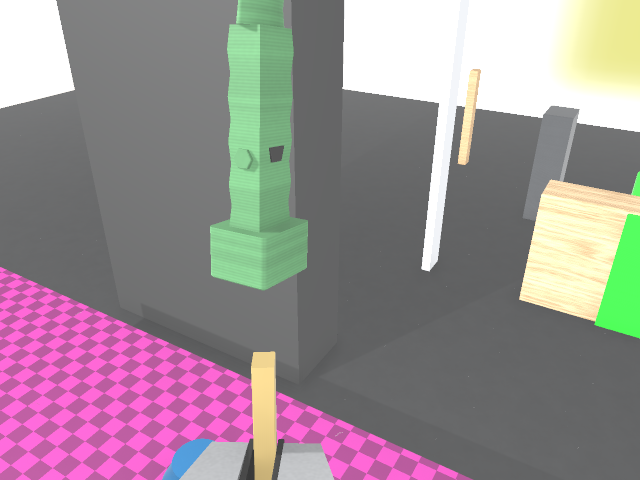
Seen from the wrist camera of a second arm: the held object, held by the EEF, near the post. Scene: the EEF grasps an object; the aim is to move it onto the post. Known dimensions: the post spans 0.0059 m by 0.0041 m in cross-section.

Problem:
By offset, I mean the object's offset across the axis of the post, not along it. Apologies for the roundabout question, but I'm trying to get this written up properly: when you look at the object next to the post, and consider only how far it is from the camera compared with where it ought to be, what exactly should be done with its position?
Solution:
Move it farther from the camera
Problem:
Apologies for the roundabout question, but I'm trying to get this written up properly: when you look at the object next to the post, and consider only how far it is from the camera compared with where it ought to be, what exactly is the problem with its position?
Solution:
It's too close to the camera
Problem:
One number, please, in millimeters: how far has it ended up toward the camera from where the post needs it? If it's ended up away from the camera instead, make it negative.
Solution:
+1.9 mm
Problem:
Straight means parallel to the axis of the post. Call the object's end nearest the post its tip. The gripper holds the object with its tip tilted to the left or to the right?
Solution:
The tip is tilted to the left.
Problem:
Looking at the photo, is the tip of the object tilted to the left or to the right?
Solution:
To the left.
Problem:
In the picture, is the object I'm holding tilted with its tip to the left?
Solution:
Yes
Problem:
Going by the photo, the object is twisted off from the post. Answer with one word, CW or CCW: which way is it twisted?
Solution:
CW
